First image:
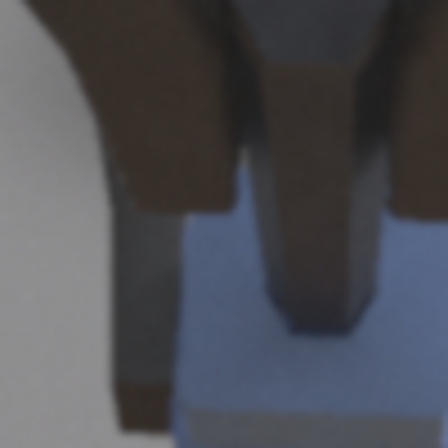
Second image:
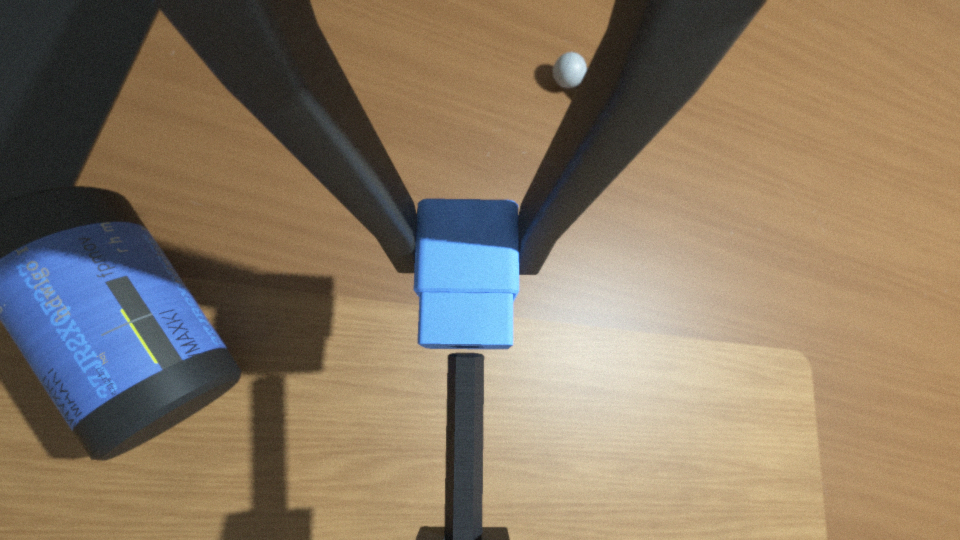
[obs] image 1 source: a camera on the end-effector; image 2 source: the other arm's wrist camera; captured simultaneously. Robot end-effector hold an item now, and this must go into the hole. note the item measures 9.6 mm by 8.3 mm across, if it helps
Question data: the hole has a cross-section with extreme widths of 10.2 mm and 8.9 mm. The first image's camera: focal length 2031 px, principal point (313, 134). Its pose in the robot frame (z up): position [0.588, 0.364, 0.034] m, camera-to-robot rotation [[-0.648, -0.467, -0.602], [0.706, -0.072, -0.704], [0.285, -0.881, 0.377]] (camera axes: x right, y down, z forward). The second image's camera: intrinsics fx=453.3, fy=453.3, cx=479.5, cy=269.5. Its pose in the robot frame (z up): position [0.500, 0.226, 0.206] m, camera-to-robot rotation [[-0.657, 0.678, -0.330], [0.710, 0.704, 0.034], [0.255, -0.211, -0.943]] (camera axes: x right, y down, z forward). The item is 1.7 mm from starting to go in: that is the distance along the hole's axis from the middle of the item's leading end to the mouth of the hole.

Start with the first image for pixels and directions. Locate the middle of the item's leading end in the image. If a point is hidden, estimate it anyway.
(321, 279)
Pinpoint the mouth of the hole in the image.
(321, 288)
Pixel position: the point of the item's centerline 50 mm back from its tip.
(314, 109)
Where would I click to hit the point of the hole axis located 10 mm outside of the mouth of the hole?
(320, 247)
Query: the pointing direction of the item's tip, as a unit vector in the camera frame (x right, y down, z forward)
[0.01, 0.28, 0.96]
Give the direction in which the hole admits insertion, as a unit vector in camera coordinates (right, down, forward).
[0.01, 0.40, 0.92]
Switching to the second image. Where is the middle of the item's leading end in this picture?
(465, 353)
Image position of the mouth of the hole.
(466, 346)
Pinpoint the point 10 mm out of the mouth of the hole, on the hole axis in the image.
(465, 386)
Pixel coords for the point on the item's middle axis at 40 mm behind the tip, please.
(463, 513)
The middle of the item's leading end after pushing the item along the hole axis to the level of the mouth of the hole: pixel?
(466, 346)
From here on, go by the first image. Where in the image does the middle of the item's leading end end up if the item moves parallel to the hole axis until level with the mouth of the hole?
(321, 286)
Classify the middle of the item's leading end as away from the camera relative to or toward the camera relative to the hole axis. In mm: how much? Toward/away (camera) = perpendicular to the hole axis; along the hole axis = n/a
away, 0.1 mm
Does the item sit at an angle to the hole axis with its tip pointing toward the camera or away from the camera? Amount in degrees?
away, 7°
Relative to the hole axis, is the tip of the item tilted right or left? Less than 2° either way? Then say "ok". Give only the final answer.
ok
